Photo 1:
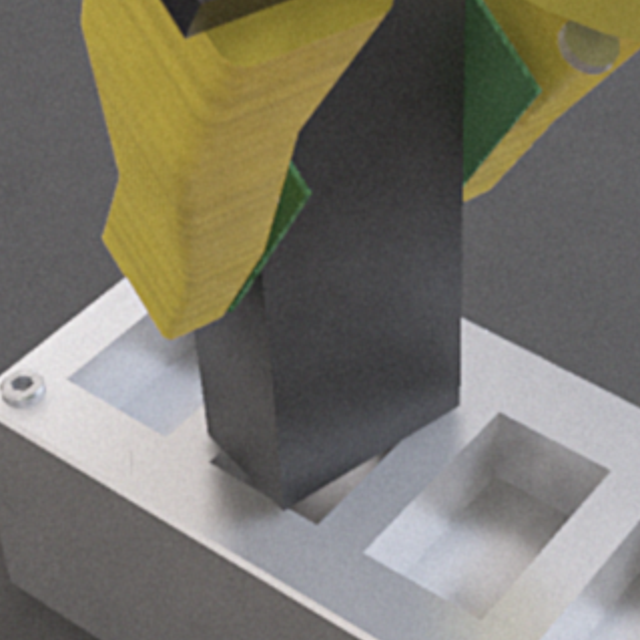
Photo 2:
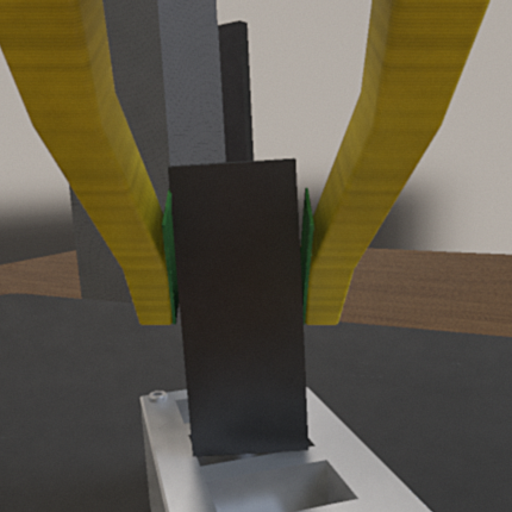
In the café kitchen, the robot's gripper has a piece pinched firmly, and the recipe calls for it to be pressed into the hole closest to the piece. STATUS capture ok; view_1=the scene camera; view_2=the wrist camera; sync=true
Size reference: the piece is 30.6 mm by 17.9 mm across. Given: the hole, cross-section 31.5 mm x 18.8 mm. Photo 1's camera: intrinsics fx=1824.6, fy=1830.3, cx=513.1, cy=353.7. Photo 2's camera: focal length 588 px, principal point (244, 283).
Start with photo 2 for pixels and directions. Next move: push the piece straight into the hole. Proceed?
Not yet. Turn the piece 14.9° anticlockwise, as seen from its back end. Then slide it straight in.
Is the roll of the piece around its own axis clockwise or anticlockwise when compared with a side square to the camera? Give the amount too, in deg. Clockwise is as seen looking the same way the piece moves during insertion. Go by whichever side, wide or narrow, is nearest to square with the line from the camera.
1.4° clockwise
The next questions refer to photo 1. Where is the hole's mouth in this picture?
(334, 424)
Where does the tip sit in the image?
(335, 421)
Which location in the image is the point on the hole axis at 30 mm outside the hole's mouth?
(328, 264)
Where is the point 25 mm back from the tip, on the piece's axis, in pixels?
(327, 289)
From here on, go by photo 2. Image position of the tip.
(250, 438)
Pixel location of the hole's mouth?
(249, 440)
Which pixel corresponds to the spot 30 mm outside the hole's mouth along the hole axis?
(244, 336)
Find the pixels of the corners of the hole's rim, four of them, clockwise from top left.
(188, 434), (292, 417), (315, 446), (200, 466)
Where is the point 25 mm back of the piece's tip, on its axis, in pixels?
(245, 352)
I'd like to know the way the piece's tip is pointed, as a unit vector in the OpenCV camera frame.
[0.06, 0.98, 0.19]
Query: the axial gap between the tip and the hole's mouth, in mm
0
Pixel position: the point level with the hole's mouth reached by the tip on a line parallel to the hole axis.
(250, 440)
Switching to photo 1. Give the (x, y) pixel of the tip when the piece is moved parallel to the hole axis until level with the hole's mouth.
(335, 423)
